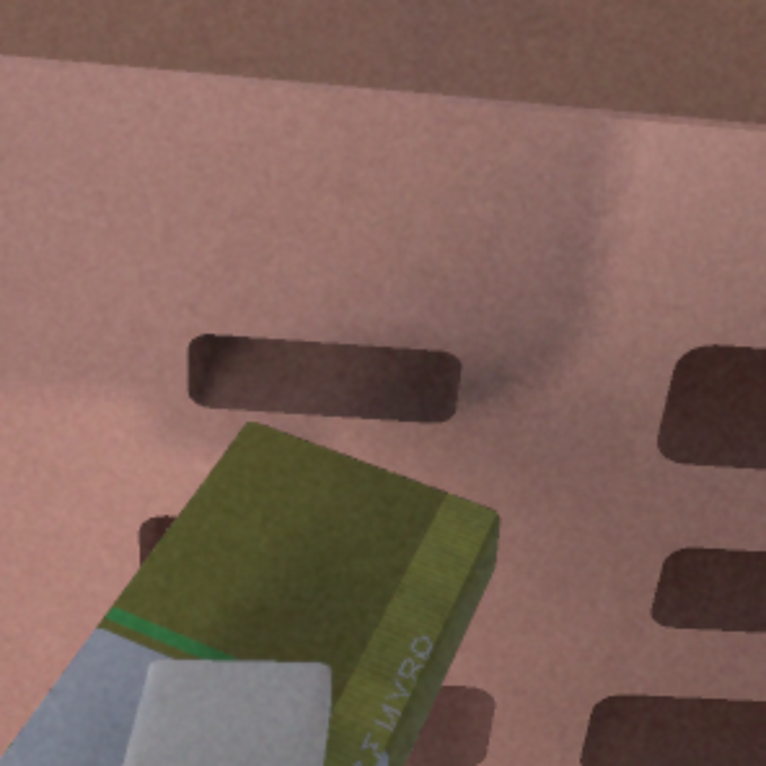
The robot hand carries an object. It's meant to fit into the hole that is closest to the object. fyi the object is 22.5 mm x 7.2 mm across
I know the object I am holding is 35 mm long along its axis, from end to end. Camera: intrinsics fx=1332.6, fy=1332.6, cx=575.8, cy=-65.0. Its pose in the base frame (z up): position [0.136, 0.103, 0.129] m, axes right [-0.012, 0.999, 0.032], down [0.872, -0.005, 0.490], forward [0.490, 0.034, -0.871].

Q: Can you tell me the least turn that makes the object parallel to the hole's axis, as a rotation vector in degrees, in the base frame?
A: [-21, 3, 0]
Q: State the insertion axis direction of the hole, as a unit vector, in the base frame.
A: [0.00, 0.00, -1.00]
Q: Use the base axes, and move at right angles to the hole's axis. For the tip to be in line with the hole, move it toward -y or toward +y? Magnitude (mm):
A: -y, 6.2 mm
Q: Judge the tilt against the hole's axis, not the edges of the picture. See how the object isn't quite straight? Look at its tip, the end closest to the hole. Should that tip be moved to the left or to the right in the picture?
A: Left
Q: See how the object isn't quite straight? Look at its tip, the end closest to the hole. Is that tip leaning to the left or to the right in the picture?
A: Right
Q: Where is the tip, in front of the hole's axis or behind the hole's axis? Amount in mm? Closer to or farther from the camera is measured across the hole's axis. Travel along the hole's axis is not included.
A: In front, 5.7 mm
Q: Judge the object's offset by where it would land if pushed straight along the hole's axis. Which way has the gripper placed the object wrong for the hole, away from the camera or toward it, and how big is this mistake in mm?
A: Toward the camera, 5.7 mm.
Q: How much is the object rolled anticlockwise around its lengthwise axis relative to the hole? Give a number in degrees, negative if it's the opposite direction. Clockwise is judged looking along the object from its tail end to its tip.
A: 2
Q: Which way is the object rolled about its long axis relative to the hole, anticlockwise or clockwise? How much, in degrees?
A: Anticlockwise, 2 degrees
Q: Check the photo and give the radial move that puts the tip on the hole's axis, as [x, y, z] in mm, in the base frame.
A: [4.7, -6.2, 0.0]
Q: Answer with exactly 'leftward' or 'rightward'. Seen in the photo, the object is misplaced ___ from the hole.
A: rightward
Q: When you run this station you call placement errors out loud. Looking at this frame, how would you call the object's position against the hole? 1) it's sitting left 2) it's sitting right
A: 2
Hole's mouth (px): [324, 380]
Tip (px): [370, 491]
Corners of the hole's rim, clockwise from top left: [187, 332], [463, 352], [454, 424], [188, 406]
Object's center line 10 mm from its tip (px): [309, 595]
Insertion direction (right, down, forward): [-0.03, -0.49, 0.87]
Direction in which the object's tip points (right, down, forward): [0.33, -0.42, 0.85]
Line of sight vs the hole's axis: 48 degrees
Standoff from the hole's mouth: 15.9 mm
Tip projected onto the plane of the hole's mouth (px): [388, 342]
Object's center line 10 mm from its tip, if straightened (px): [357, 606]
